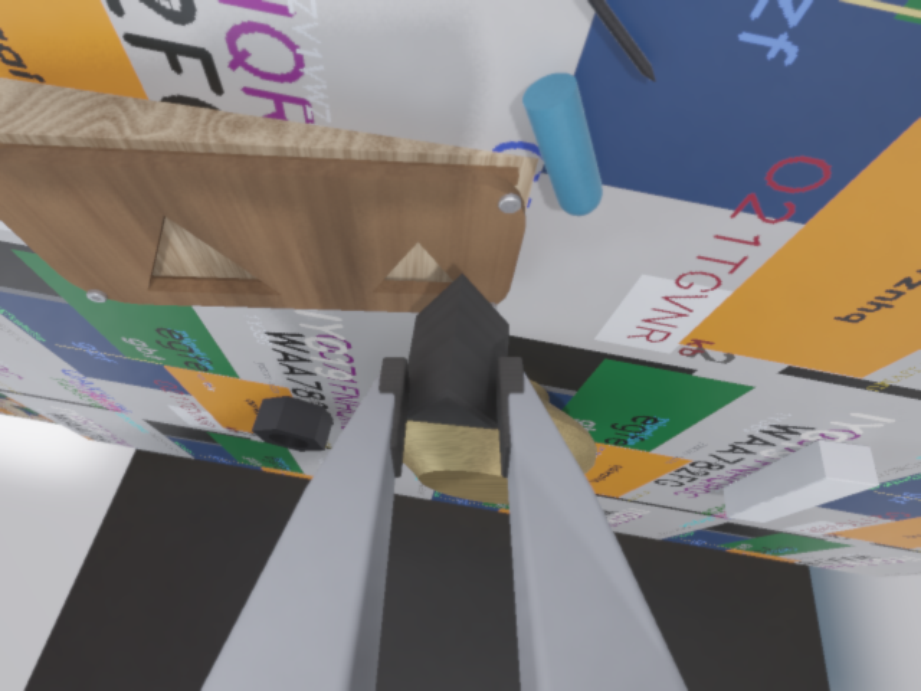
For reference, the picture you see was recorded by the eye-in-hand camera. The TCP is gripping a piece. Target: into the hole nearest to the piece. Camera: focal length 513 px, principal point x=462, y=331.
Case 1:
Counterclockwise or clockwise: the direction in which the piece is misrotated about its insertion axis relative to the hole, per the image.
counterclockwise

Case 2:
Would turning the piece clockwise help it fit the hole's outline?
Yes.

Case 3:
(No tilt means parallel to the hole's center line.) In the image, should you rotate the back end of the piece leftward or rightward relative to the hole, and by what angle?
Rightward, 6°

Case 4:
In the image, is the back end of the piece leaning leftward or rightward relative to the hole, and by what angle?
Leftward, 6°

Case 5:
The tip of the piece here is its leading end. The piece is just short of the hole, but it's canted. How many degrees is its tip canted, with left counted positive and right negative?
-6°

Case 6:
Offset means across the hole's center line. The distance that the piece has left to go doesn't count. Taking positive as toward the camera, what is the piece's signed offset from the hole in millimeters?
+1.4 mm

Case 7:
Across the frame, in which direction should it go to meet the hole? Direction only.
left
